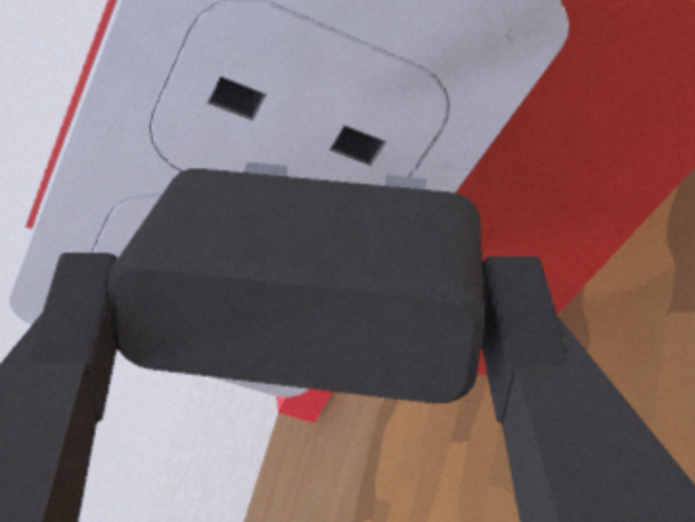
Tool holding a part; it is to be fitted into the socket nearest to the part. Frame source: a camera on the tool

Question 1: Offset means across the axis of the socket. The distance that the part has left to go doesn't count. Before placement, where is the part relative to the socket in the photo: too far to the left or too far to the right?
It's too far to the right.
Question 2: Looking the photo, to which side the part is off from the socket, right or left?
Right
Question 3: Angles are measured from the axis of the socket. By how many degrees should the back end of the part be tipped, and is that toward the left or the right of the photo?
9°, toward the right.
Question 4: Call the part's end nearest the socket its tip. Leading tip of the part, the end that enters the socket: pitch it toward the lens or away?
Toward the lens
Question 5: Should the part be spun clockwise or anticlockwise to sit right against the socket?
clockwise
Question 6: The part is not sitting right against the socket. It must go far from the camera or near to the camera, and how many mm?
Near to the camera, by 3.7 mm.
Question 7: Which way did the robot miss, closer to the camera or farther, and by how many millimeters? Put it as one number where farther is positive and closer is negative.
+3.7 mm
